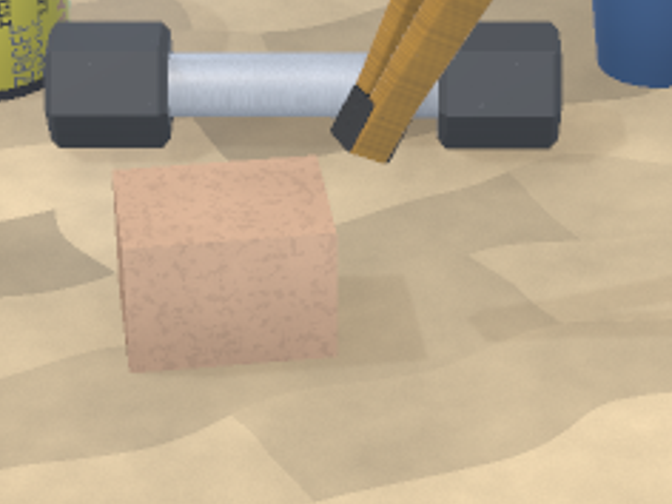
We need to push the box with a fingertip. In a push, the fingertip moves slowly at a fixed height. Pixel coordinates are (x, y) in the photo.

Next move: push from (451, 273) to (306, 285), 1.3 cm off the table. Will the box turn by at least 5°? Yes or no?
No
